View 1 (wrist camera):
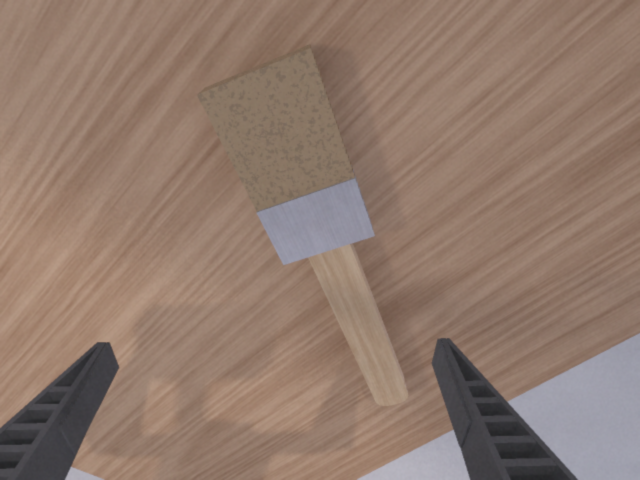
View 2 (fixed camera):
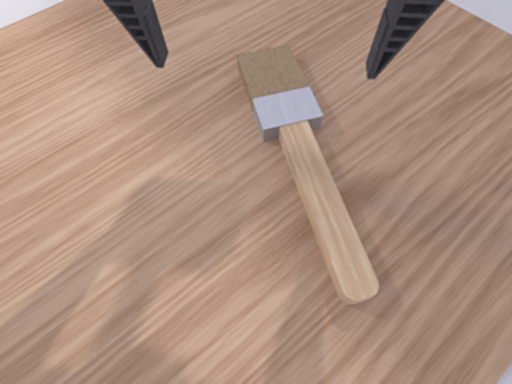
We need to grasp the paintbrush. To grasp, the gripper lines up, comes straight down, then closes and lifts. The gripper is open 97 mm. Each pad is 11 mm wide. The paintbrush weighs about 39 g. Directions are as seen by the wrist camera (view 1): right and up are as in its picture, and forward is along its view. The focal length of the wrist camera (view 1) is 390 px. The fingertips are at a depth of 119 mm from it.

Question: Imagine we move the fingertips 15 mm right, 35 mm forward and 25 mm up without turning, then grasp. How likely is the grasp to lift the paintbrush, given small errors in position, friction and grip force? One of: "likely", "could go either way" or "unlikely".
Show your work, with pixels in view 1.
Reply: Open fingertips: (199, 264) and (445, 263)
Their height above the table: 18 mm
Way in: clear.
Between the pads: nothing. They close 5 mm short of it.
Answer: unlikely

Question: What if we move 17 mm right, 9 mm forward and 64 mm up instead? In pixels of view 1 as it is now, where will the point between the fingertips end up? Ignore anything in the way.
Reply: (332, 149)

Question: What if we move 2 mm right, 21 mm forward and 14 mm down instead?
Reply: (287, 375)

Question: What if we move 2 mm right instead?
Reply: (282, 352)

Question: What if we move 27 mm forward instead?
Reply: (284, 332)

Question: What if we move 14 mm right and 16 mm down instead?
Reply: (322, 404)

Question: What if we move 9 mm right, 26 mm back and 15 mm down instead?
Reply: (302, 446)
